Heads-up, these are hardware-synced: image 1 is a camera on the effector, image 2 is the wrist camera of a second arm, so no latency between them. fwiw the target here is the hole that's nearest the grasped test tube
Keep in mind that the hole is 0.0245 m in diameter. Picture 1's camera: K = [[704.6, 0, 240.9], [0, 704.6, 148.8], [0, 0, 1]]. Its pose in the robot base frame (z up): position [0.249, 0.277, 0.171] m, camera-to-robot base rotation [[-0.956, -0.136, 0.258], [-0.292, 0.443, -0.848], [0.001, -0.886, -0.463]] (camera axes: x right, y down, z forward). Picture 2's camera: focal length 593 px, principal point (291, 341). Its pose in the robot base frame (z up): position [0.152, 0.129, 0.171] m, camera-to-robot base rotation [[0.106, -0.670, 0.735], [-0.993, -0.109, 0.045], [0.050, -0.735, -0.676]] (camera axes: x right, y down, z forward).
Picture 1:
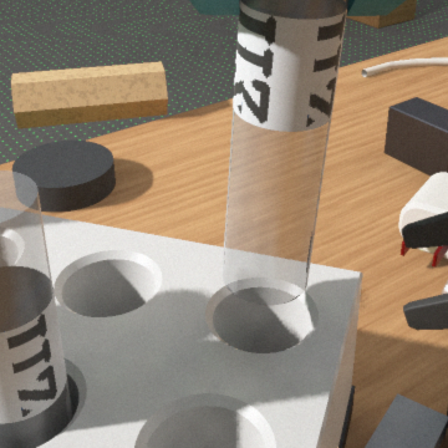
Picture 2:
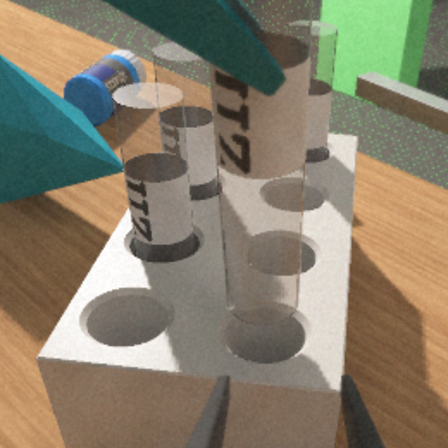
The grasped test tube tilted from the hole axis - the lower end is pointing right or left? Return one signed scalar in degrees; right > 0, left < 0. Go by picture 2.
2

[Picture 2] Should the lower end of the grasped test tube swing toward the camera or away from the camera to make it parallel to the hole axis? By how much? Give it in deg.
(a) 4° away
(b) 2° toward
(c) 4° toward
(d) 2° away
c

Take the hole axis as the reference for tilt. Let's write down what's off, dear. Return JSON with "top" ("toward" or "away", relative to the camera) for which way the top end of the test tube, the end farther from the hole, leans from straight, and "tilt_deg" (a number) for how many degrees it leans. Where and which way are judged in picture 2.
{"top": "toward", "tilt_deg": 4}

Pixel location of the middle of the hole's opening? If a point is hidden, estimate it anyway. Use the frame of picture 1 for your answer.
(261, 312)

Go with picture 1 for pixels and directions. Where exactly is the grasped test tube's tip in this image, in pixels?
(264, 278)

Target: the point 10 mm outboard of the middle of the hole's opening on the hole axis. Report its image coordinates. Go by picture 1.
(262, 280)

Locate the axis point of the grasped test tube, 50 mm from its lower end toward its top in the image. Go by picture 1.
(284, 89)

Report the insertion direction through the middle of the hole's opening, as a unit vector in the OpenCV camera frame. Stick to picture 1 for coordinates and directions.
[0.00, 0.89, 0.46]

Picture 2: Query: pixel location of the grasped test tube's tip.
(262, 302)

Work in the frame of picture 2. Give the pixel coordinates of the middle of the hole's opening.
(265, 330)

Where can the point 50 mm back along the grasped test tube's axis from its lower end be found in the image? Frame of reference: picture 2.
(260, 137)

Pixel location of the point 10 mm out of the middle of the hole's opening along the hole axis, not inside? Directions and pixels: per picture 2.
(266, 304)

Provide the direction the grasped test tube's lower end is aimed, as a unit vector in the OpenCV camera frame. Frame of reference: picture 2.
[-0.02, 0.69, 0.73]

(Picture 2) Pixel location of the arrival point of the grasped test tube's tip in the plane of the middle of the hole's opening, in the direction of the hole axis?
(262, 331)

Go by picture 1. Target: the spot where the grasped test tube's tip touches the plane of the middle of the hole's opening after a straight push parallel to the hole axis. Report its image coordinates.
(263, 315)

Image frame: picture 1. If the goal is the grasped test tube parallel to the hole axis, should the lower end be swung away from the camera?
No

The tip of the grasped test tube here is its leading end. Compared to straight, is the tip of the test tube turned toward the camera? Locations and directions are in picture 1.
No

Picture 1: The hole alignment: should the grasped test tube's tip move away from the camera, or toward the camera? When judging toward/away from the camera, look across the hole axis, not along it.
Away

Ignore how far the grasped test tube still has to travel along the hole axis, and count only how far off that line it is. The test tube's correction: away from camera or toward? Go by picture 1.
Away from the camera.
